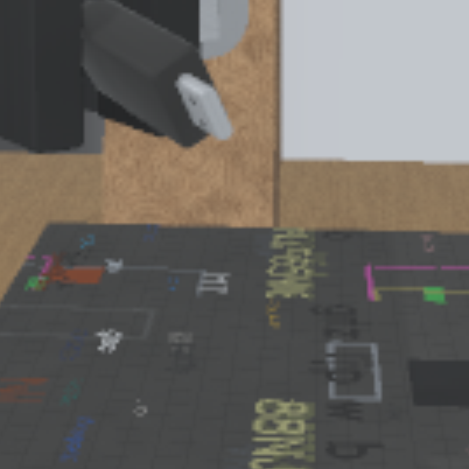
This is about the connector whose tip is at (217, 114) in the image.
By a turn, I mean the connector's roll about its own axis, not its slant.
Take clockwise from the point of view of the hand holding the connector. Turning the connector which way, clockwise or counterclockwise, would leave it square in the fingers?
Counterclockwise

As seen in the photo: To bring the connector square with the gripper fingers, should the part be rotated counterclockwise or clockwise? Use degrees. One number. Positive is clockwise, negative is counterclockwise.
29
